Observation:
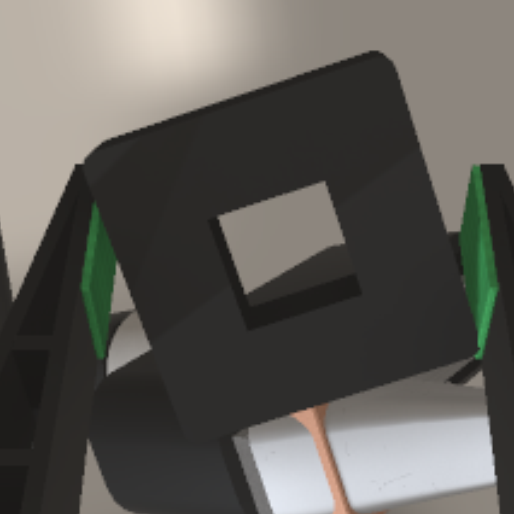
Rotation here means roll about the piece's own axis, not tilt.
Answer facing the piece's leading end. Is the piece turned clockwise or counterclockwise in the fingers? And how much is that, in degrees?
clockwise, 18 degrees
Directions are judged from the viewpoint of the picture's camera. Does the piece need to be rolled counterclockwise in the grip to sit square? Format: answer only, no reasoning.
no
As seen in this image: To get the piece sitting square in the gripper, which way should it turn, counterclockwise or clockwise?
clockwise
